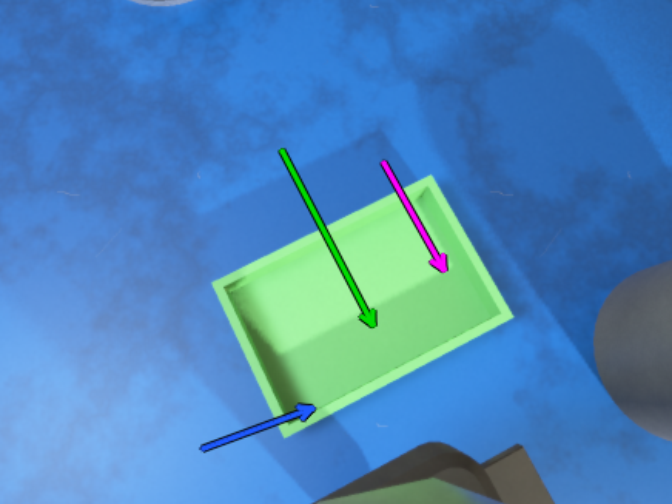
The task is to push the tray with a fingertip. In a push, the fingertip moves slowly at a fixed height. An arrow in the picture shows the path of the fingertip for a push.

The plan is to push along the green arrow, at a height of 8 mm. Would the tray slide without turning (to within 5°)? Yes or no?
Yes
